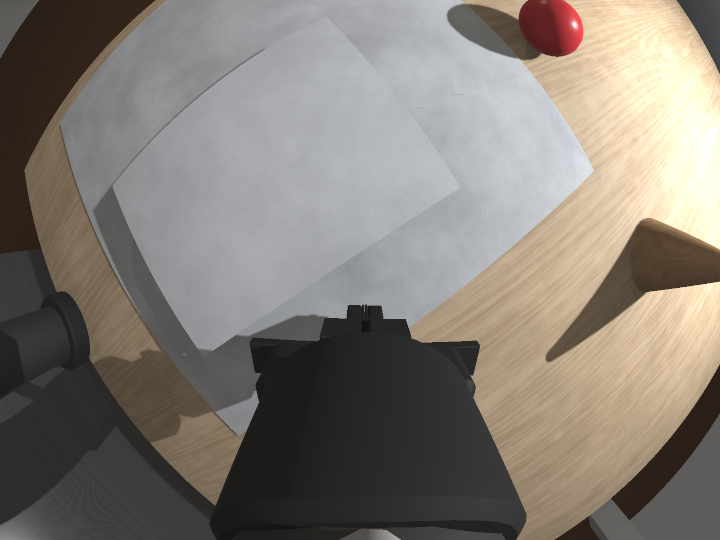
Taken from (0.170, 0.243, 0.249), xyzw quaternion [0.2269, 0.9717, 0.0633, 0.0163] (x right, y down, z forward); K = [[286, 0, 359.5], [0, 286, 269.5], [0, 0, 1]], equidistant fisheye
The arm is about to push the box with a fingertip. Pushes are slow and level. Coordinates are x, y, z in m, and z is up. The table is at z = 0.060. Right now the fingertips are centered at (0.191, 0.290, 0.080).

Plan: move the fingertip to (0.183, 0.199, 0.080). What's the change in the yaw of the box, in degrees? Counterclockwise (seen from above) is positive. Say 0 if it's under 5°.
18
